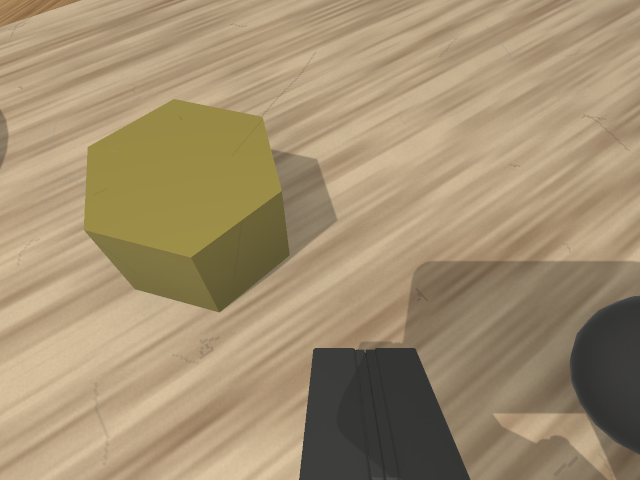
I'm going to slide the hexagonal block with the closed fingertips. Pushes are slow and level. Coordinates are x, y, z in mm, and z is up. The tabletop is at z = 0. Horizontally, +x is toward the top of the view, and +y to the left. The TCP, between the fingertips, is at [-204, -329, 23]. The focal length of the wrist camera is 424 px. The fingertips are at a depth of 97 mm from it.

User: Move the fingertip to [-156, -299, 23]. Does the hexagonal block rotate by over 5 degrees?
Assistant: Yes

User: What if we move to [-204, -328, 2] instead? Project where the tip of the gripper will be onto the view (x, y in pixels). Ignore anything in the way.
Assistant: [350, 391]
